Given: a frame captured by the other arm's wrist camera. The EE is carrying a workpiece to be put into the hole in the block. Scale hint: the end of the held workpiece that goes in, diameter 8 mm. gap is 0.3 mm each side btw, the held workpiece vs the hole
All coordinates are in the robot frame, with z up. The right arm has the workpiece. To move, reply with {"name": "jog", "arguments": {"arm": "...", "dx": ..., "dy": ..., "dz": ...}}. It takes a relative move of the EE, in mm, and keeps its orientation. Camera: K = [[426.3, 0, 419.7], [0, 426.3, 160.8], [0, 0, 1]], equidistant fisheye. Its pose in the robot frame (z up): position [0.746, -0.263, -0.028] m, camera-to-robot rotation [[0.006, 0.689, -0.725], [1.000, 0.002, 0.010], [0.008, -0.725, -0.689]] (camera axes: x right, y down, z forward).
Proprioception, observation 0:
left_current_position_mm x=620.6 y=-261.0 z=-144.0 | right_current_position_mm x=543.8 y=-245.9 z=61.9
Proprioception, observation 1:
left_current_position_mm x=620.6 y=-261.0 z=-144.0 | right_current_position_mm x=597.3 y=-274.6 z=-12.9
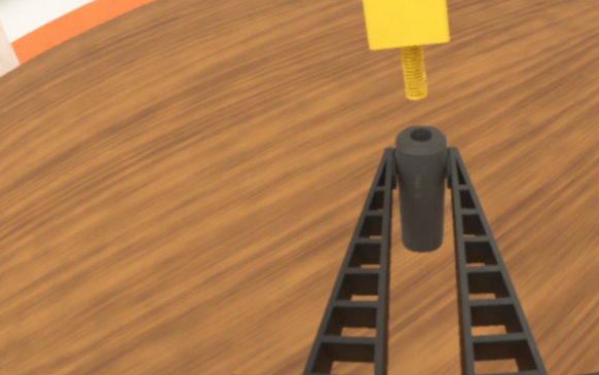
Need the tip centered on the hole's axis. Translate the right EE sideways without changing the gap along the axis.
{"name": "jog", "arguments": {"arm": "right", "dx": 1.8, "dy": 1.3, "dz": 0.2}}
